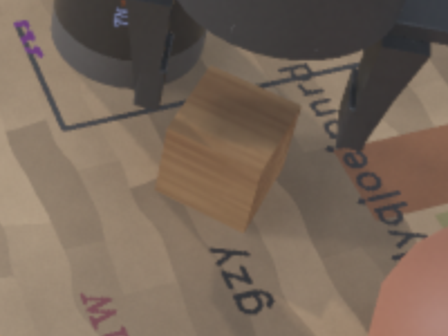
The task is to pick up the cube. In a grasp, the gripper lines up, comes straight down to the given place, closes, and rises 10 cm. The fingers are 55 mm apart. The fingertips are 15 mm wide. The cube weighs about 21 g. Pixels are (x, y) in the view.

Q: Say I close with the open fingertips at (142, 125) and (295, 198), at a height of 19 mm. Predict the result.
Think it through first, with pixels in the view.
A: Way in: clear.
The fingers overlap it by 14 mm from their tips.
Width at the pads: 32 mm
Once gripped, the pads press on it head-on.
Weight: about 21 g
Center of mass: (227, 148), 8 mm horizontally from the middle of where it's gripped
The pads can hold that.
Answer: It's held firmly, and lifts cleanly.
